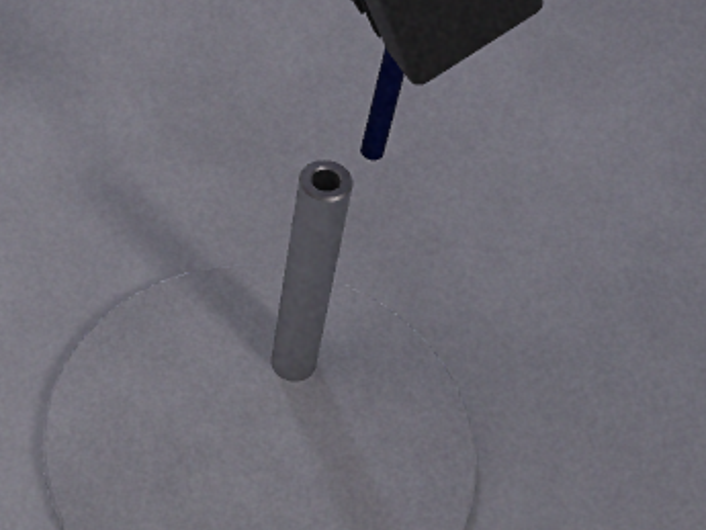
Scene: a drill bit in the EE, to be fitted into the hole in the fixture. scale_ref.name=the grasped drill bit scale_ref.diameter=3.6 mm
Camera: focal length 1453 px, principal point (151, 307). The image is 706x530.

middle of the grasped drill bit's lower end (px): (371, 153)
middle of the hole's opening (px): (326, 178)
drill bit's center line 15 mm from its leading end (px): (389, 82)
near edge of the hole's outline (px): (324, 189)
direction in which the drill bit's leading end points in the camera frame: [-0.05, 0.59, 0.81]
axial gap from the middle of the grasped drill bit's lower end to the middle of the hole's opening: 2.2 mm
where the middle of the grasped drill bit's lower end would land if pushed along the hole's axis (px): (369, 162)

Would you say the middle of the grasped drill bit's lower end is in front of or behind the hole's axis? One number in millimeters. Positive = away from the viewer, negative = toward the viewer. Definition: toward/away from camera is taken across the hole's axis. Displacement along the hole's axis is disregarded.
+4.7

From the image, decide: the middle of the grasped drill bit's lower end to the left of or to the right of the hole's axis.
right

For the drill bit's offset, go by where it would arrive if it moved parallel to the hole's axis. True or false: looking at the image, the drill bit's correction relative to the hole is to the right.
False

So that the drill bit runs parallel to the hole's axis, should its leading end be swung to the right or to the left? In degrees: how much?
right, 1°

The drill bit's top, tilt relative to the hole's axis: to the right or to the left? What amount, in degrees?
right, 1°
